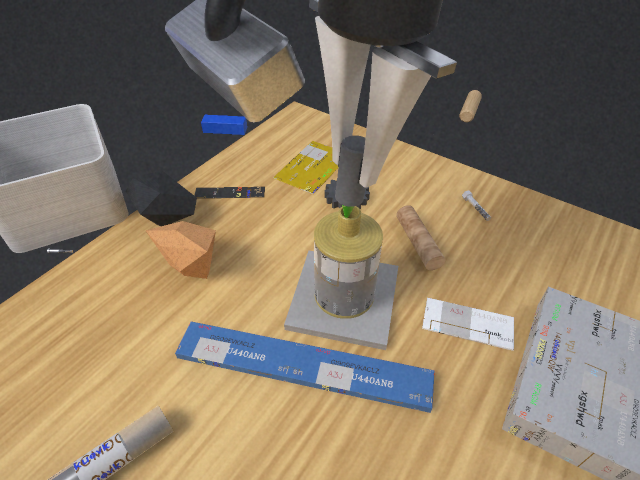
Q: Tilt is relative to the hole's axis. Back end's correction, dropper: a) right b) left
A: b
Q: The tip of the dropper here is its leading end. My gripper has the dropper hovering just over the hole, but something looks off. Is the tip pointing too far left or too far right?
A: Too far left.
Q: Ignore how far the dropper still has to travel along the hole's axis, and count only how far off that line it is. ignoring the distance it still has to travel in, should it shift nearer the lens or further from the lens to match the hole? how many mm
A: further from the lens, 8.9 mm
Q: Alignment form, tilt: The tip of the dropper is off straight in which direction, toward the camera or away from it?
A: The tip is off straight by 2° toward the camera.
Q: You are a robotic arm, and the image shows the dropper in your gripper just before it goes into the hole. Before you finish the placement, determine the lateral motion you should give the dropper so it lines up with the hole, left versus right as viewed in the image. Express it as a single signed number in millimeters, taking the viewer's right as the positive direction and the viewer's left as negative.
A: +2.2 mm
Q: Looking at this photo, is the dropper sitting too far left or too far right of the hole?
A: It's sitting too far left.
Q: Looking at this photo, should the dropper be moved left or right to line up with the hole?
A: It should be moved right.
